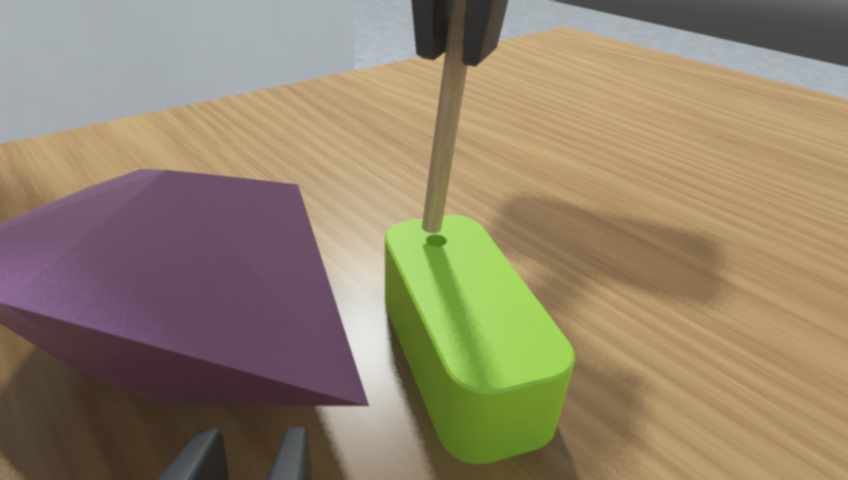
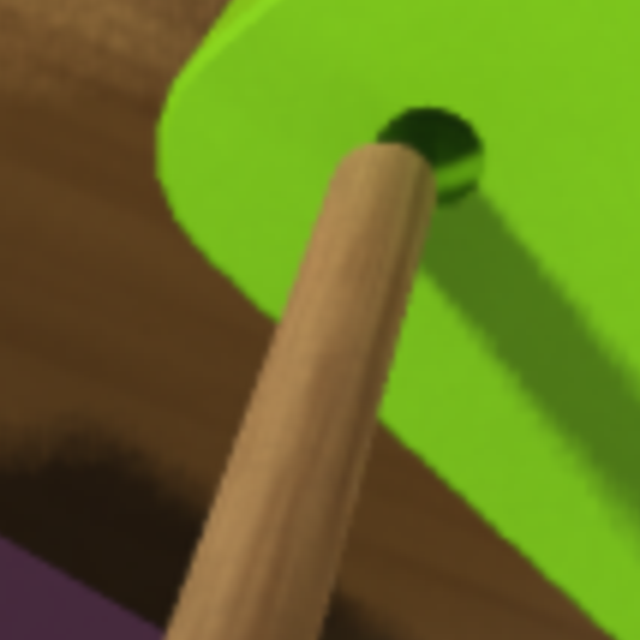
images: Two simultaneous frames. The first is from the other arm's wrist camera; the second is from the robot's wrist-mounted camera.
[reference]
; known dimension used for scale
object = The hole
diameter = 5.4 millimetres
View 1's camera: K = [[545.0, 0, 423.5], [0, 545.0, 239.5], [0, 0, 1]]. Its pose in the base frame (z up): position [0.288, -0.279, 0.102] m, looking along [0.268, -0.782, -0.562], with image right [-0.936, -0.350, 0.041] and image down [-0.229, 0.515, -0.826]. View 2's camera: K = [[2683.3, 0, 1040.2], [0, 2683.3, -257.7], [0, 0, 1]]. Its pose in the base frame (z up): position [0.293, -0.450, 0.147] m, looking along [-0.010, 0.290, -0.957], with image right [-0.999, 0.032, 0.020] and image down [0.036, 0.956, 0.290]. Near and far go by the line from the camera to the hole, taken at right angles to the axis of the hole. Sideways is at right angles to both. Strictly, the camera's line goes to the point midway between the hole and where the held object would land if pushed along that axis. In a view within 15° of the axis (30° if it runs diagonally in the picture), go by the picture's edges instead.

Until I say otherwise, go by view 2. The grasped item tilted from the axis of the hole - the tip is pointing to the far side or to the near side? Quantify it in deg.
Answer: Far side, 2°
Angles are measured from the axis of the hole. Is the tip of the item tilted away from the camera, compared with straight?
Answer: Yes
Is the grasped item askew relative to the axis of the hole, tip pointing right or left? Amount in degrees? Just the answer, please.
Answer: Left, 4°
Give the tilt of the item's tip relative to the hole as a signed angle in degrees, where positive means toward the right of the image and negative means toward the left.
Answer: -4°
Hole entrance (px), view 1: (436, 240)
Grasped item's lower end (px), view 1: (431, 227)
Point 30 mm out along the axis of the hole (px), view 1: (443, 132)
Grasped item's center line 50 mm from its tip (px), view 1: (461, 27)
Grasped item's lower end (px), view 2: (383, 190)
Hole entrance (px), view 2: (430, 158)
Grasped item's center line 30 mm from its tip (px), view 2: (276, 531)
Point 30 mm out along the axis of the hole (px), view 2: (281, 488)
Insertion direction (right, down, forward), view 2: [-0.02, -0.29, 0.96]
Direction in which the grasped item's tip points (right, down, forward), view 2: [-0.10, -0.28, 0.96]
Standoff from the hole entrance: 3.5 mm
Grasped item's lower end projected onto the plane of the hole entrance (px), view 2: (398, 159)
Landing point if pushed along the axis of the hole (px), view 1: (430, 238)
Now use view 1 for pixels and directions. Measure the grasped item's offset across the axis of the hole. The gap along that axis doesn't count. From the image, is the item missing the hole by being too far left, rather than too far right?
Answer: Yes
